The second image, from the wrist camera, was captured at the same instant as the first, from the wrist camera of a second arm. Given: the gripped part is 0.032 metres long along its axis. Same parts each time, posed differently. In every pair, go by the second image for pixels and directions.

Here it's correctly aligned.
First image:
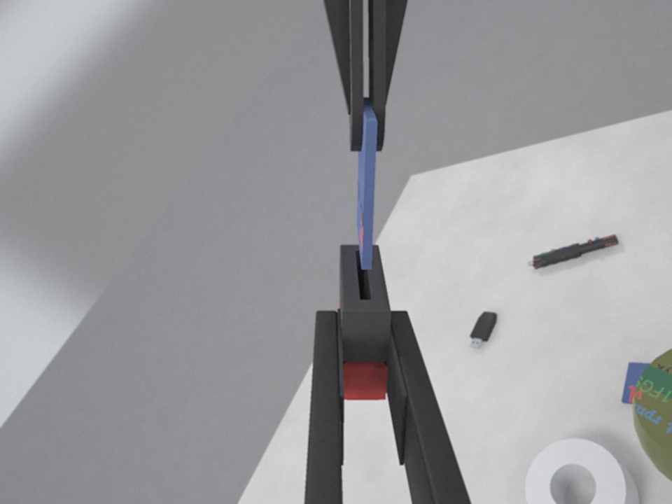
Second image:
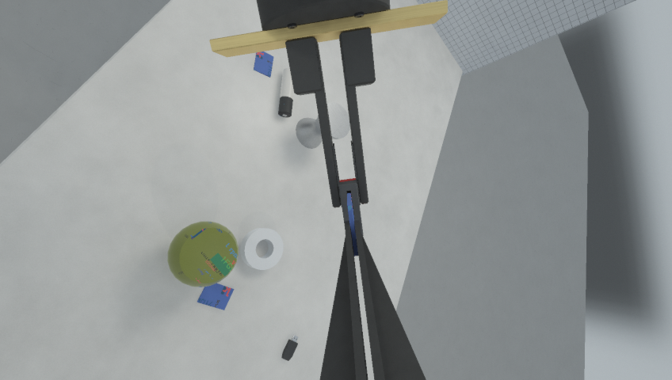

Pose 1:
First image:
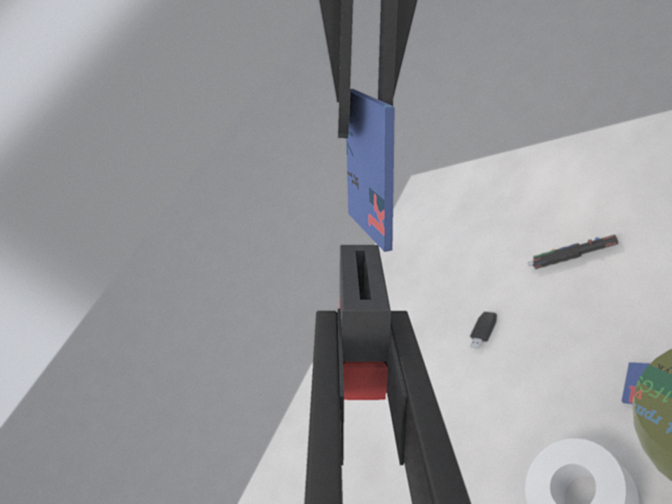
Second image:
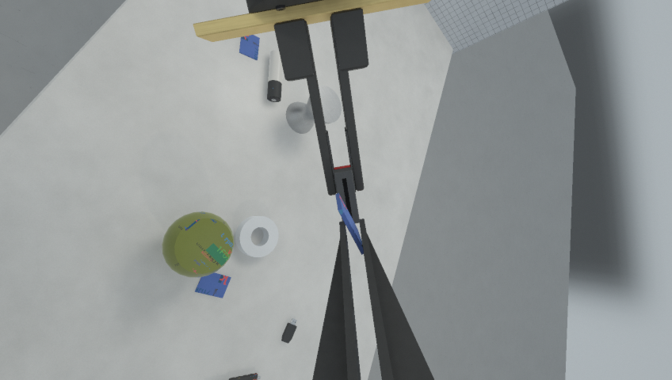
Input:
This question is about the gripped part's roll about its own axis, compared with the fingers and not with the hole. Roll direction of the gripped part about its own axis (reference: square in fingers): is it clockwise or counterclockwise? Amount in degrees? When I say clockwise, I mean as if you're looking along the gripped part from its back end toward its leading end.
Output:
Counterclockwise, 19°
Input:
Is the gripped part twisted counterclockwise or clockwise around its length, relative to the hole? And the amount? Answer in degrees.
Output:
Counterclockwise, 18°
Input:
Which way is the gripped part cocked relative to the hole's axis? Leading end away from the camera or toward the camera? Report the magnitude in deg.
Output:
0°
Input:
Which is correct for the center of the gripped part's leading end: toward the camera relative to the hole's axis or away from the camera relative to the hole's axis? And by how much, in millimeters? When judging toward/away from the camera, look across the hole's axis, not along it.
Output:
Away, 5.4 mm
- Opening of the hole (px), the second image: x=347, y=198
